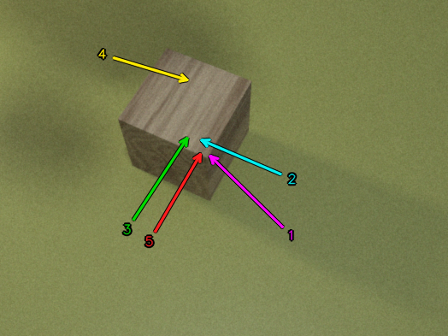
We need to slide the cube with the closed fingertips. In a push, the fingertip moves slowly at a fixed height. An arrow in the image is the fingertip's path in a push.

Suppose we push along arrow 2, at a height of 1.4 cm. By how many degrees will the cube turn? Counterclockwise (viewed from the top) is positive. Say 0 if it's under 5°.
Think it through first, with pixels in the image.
The push goes from (280, 174) to (201, 140).
In the image, it goes mostly left.
The center of mass is at (188, 125). Projected to the push's height, it's at (189, 135).
The push's line passes through the center of mass.
Pushing left, through the center of mass, slides it with almost no turn.
Answer: 0
